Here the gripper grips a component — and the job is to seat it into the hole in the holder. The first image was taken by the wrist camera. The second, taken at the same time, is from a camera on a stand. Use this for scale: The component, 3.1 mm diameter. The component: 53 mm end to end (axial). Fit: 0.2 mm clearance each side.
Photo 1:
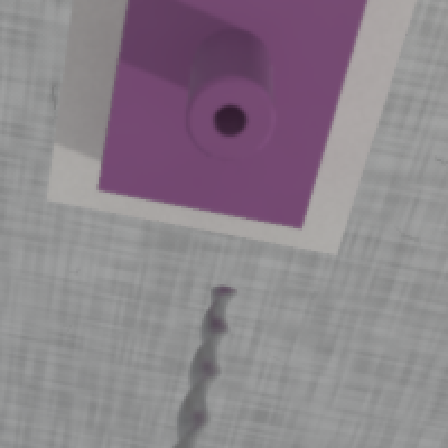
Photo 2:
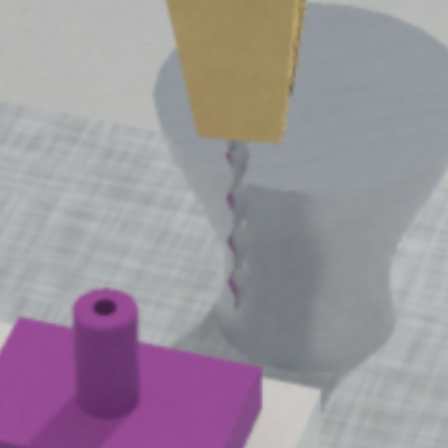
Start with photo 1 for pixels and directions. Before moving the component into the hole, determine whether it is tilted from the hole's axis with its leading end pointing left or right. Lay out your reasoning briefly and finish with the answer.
Leading end at (224, 291)
20 mm back along its center line: (198, 400)
If it were straight, that would be at (220, 402)
The difference has a component of 22.2 px left
At about 10.75 px/mm, that's 22.2 / 10.75 = 2.1 mm
Its back end leans asin(2.1 / 20) = 6° that way, so its leading end points right
Answer: right
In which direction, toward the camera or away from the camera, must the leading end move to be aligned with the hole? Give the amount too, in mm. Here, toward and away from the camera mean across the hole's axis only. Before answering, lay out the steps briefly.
Photo 1: leading end at (224, 291), hole at (230, 120)
Photo 2: leading end at (238, 301), hole at (105, 307)
Let g be the gap along the axis, d the offset away from photo 1's camera, and s the offset to the right in photo 1
s ≈ -0.1 mm
In photo 1 it looks 18.5 mm out along the axis: 0.37 g + 0.93 d = 18.5
In photo 2 it looks 0.2 mm out along the axis: 0.77 g - 0.11 d + 0.63 s = 0.2
Solving: g = 3.0 mm, d = 18.7 mm
Answer: 18.7 mm toward
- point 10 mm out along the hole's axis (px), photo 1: (228, 160)
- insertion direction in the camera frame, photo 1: [0.10, -0.52, 0.85]
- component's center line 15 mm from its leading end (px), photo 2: (237, 223)
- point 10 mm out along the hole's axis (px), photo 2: (103, 251)
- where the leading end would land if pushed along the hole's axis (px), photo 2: (238, 318)
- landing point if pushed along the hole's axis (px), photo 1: (224, 277)
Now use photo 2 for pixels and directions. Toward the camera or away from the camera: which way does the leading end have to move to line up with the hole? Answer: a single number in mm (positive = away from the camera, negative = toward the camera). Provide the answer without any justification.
2.7
